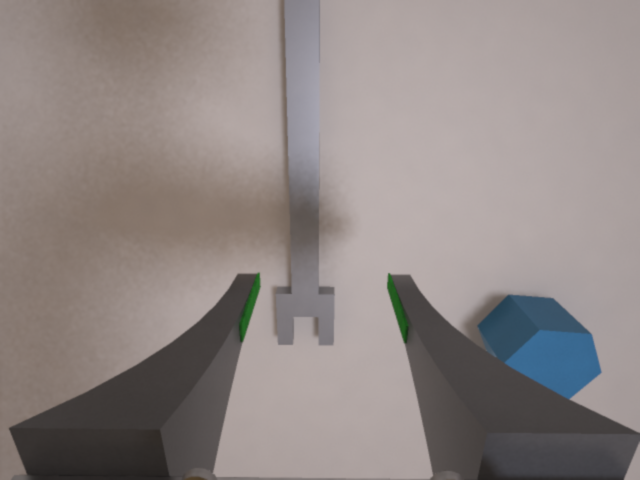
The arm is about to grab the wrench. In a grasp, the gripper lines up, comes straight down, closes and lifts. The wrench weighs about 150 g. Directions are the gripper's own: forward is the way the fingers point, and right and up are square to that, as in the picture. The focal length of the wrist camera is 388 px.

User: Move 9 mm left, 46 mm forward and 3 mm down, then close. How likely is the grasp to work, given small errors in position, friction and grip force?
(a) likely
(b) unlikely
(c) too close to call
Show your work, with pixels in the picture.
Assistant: Open fingertips: [257, 240] and [354, 240]
Their height above the table: 5 mm
Way in: clear.
The fingers overlap it by 3 mm from their tips.
Width at the pads: 12 mm
Once gripped, the pads press on it head-on.
Weight: about 150 g
Center of mass: [304, 210], 15 mm horizontally from the middle of where it's gripped
The pads can hold that.
Answer: a
